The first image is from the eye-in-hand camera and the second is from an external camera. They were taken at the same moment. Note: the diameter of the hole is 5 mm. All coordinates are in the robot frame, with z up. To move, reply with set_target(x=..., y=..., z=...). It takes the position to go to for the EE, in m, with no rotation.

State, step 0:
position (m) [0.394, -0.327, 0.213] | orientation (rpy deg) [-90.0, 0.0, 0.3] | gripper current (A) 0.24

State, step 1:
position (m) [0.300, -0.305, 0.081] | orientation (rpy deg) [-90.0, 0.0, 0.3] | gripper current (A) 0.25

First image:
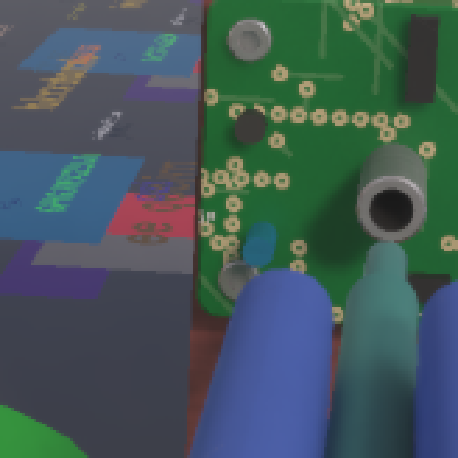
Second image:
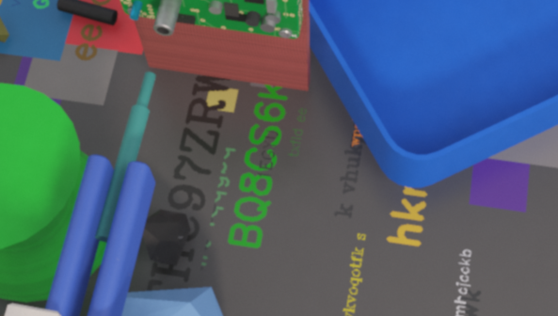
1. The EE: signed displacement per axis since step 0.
[-0.094, 0.022, -0.132]
